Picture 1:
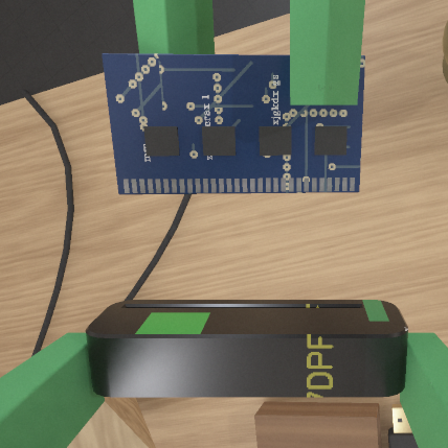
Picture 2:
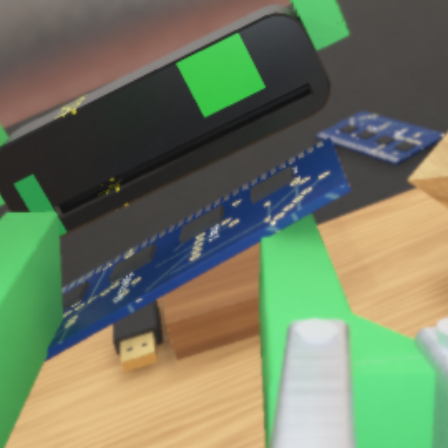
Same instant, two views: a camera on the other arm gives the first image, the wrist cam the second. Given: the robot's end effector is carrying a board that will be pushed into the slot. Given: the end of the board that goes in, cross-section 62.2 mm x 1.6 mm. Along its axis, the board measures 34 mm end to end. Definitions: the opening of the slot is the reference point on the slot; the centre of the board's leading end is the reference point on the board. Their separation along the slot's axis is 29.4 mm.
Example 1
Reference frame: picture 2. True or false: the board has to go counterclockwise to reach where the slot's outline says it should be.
False.

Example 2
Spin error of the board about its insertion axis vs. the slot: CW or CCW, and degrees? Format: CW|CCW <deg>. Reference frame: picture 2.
CCW 4

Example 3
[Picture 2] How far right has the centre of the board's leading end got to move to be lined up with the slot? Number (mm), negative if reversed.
-4

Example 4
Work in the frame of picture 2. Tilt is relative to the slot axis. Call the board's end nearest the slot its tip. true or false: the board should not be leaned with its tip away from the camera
true

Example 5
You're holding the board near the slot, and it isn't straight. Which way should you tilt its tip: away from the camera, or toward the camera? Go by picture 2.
toward

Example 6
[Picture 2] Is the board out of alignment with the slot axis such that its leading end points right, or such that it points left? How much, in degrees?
3° right

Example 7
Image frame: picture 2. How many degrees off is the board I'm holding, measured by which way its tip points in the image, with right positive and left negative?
3°

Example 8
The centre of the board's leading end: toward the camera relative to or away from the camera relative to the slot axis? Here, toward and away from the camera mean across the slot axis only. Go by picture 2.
away

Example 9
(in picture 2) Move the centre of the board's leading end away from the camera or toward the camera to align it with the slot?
toward

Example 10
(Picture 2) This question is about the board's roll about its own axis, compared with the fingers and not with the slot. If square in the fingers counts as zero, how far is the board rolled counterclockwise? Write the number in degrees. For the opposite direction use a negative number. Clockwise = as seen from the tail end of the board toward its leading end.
30
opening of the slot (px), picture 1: (242, 306)
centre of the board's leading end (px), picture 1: (241, 193)
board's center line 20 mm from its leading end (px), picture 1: (238, 113)
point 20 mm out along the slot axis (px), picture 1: (240, 232)
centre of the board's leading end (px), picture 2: (189, 220)
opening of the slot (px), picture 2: (183, 151)
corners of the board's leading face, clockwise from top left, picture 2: (53, 292), (324, 139), (328, 146), (57, 299)
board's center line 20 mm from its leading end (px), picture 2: (177, 256)
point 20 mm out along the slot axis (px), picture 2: (177, 179)
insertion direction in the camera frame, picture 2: [-0.04, -0.22, 0.98]
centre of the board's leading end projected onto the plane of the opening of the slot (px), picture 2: (195, 172)
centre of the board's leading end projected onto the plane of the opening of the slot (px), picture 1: (244, 298)

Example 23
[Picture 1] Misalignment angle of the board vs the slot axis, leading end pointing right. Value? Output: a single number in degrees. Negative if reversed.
0

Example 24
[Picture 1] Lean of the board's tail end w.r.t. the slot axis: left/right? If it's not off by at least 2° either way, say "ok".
ok

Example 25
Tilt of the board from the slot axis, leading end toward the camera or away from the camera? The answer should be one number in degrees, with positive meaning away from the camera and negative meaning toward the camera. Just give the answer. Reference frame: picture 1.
5
